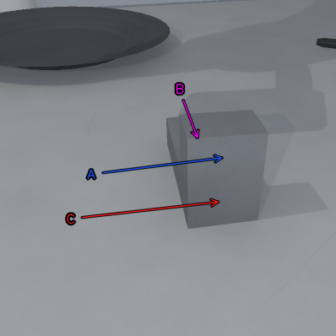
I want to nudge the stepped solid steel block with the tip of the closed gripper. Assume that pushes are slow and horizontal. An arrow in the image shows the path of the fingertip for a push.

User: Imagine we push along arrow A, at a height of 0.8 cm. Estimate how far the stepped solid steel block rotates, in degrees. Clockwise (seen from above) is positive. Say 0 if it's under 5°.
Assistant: 47
